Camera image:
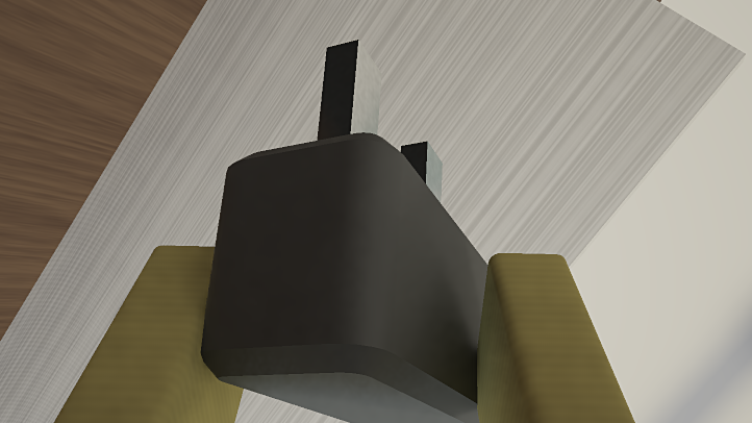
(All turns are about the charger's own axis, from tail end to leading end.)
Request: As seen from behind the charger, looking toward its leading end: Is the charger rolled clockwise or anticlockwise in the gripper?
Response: Anticlockwise
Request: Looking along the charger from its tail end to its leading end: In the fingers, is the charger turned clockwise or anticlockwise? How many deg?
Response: 25° anticlockwise
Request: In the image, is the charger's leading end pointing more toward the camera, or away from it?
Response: Away
